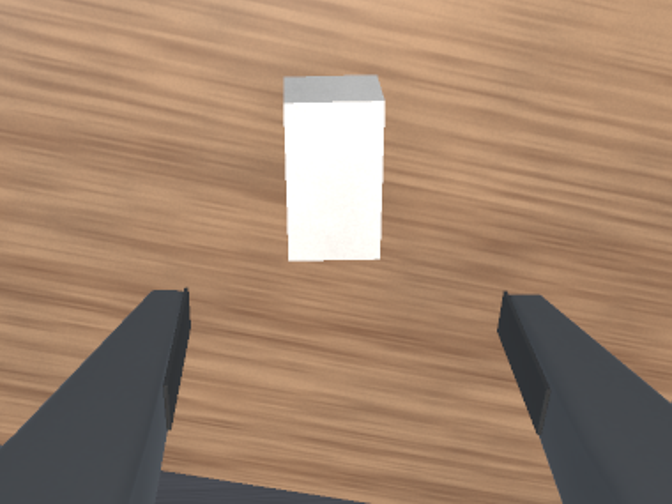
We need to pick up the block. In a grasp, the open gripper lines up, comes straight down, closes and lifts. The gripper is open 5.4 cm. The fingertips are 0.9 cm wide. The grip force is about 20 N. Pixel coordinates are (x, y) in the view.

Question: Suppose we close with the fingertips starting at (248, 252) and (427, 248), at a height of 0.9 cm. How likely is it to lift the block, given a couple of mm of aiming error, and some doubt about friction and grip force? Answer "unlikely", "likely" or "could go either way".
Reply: could go either way
